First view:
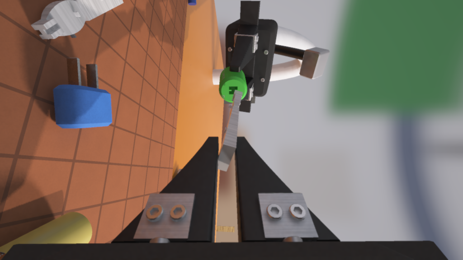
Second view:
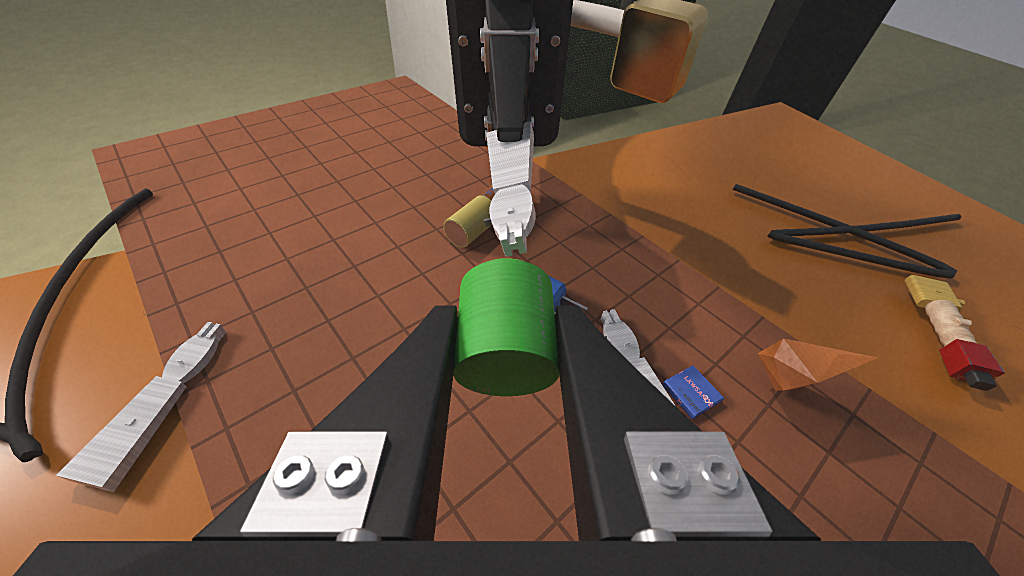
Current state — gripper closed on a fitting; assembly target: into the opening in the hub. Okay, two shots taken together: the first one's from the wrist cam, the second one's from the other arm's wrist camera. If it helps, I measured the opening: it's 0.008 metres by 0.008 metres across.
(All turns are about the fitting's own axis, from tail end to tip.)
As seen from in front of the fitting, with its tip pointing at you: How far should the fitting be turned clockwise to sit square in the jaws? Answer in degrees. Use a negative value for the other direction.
15

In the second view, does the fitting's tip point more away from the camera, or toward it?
toward
